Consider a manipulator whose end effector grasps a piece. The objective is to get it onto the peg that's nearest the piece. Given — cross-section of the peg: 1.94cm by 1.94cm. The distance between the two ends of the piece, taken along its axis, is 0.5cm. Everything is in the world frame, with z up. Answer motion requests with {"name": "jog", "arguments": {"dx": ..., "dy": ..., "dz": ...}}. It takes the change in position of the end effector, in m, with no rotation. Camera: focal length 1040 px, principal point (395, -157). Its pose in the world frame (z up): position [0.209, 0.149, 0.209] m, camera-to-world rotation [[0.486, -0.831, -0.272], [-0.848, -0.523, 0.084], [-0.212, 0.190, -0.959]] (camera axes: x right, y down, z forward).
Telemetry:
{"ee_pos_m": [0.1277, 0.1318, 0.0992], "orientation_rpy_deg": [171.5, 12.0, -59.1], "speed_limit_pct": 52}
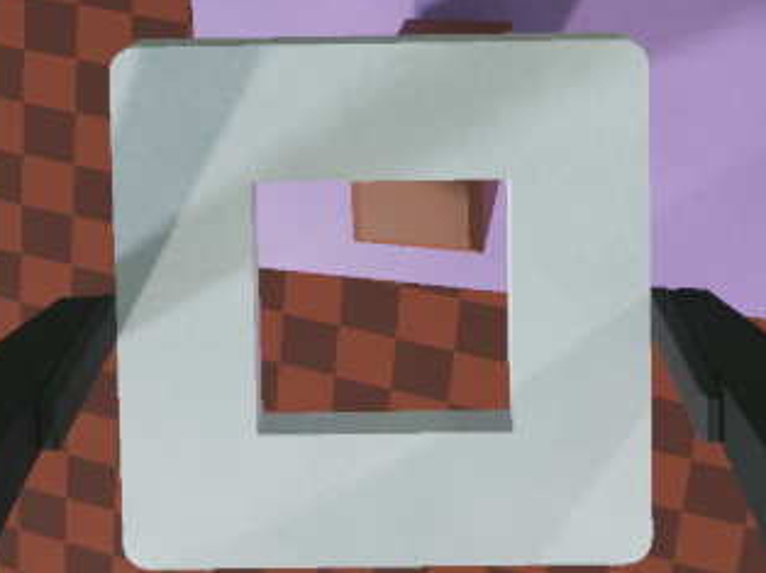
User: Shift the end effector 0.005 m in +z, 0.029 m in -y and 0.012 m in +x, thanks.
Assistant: {"name": "jog", "arguments": {"dx": 0.0120, "dy": -0.0290, "dz": 0.0050}}
